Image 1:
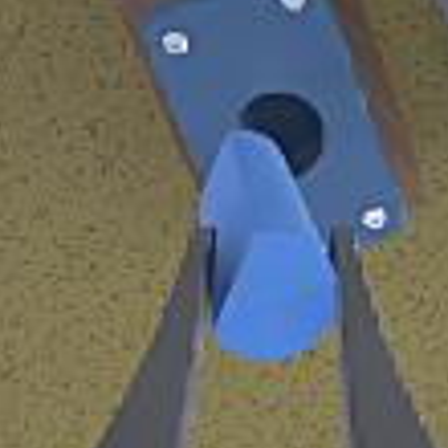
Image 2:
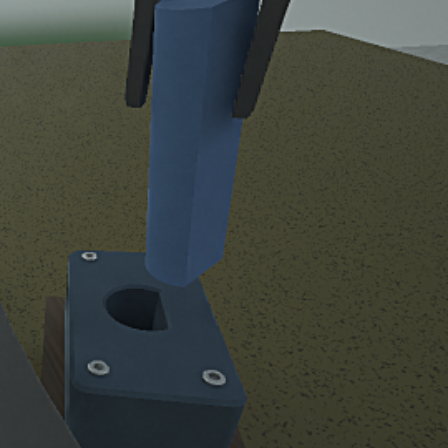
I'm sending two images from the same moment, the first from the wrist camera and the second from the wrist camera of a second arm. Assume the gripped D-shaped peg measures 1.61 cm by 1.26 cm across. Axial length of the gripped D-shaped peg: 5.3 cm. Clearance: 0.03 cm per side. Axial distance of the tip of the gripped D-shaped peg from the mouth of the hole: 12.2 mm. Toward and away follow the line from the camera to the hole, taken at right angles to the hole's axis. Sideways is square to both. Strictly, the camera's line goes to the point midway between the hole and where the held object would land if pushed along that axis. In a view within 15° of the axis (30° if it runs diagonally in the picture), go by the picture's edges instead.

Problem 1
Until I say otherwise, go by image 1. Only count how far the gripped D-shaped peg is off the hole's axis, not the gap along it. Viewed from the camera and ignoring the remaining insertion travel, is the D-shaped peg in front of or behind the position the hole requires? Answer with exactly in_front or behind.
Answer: behind
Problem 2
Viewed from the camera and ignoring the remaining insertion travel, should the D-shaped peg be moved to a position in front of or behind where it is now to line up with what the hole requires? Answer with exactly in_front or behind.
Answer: in_front
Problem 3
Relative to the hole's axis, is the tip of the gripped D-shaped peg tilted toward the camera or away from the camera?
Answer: Away
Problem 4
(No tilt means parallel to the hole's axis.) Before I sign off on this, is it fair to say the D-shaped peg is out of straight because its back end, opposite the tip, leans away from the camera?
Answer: No
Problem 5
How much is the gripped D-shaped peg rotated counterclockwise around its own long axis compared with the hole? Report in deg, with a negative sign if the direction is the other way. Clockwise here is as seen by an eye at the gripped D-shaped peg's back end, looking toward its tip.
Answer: -44
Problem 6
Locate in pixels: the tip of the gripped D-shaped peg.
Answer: (239, 176)
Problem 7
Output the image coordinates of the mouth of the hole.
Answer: (278, 138)
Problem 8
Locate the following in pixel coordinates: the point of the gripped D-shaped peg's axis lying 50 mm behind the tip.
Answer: (267, 288)
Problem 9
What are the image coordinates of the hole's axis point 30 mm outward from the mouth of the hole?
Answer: (282, 204)
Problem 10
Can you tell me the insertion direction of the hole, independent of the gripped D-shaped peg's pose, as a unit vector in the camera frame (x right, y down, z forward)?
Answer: [-0.03, -0.46, 0.89]
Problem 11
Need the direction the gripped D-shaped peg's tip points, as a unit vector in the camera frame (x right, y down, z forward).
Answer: [-0.11, -0.37, 0.92]
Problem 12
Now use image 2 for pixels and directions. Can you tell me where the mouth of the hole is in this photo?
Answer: (142, 306)
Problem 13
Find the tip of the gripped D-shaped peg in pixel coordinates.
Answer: (184, 264)
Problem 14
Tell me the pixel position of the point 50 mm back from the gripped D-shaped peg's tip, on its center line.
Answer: (207, 16)
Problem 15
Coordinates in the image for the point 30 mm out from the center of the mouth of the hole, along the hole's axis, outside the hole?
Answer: (162, 188)
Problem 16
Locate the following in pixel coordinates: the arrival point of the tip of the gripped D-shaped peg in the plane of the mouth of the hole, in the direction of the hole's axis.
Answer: (174, 308)
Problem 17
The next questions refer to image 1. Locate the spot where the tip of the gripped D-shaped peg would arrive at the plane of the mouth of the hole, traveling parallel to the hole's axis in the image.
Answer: (240, 151)
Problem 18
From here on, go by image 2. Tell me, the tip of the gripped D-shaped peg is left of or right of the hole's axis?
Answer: Right
